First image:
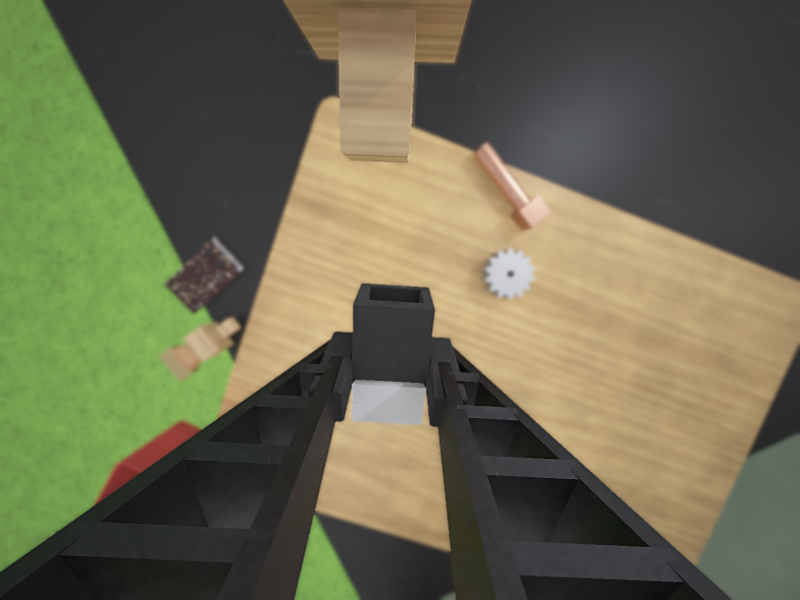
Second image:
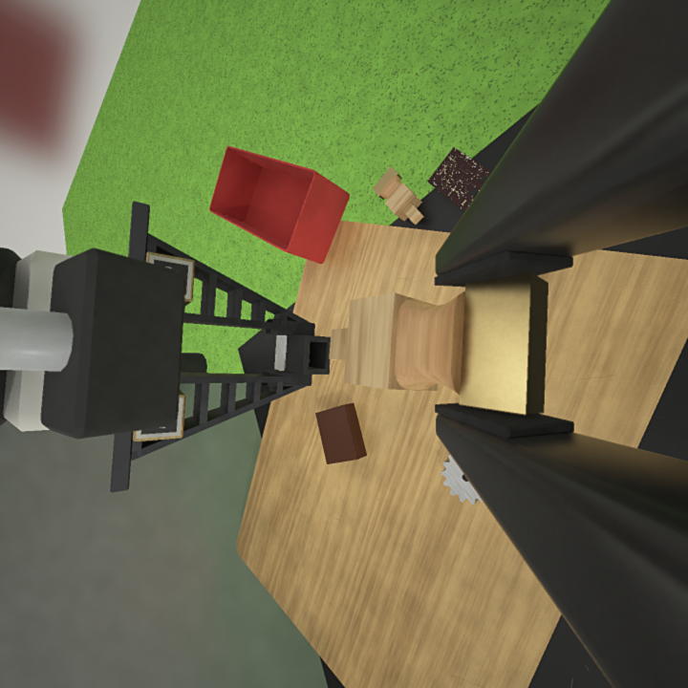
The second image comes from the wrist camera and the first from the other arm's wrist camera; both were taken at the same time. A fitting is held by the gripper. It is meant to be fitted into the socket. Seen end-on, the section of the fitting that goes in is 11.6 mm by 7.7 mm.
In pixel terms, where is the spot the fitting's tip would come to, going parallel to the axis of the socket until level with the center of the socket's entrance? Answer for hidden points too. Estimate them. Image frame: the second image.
(303, 344)
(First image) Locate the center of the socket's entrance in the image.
(394, 294)
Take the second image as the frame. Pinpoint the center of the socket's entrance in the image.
(318, 355)
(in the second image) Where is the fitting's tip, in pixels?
(337, 345)
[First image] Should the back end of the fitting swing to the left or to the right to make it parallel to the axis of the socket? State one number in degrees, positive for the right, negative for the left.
1.0
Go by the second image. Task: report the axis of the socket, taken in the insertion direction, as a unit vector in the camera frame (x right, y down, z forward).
[-0.57, -0.01, 0.82]
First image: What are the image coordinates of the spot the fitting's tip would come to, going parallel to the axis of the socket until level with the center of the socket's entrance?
(372, 306)
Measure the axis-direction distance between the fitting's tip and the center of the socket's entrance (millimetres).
29 mm
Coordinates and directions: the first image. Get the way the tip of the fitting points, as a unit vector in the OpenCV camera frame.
[-0.04, 0.95, 0.30]
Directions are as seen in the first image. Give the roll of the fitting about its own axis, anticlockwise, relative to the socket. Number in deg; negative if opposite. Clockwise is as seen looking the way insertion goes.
-2.6
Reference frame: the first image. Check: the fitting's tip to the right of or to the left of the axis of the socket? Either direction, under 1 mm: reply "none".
left
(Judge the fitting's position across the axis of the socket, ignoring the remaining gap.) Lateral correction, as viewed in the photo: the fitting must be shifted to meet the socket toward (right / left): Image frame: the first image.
Right
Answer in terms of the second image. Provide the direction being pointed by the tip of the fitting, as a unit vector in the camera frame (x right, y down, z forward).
[-0.64, 0.01, 0.77]
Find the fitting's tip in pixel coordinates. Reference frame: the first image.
(377, 158)
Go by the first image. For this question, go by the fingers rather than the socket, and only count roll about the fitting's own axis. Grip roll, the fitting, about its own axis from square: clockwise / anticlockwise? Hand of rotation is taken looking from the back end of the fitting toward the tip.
clockwise
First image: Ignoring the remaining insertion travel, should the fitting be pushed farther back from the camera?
Yes.
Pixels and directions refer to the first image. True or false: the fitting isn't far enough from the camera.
True
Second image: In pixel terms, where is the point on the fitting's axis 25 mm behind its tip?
(384, 345)
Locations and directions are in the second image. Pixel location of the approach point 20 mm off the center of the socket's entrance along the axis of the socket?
(341, 356)
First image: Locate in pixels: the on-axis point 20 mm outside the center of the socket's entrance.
(400, 208)
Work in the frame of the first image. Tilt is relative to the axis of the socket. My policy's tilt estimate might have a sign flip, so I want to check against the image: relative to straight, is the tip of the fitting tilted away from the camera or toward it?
The tip is tilted toward the camera.
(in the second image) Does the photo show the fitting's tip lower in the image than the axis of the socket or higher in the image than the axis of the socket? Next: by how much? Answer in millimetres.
higher, 5 mm
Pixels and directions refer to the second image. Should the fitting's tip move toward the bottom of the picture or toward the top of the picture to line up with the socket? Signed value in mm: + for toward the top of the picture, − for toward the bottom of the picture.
-5
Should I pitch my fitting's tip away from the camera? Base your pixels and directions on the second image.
Yes.
